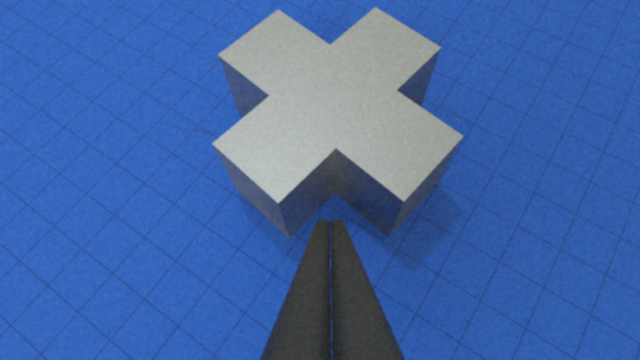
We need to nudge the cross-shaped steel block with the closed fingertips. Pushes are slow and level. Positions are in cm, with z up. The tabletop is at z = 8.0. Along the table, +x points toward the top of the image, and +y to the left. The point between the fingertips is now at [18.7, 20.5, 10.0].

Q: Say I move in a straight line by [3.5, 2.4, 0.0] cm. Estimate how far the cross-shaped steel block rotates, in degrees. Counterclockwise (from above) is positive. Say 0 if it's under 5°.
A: -33

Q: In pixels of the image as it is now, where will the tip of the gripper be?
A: [259, 139]

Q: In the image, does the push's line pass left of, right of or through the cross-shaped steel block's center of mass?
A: Left of it

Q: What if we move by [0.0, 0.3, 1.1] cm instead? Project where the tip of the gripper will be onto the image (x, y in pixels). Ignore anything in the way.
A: [319, 223]

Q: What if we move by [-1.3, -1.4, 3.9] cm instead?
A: [397, 236]

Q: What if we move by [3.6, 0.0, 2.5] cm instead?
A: [328, 89]

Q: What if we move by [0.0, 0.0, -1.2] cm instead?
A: [330, 246]
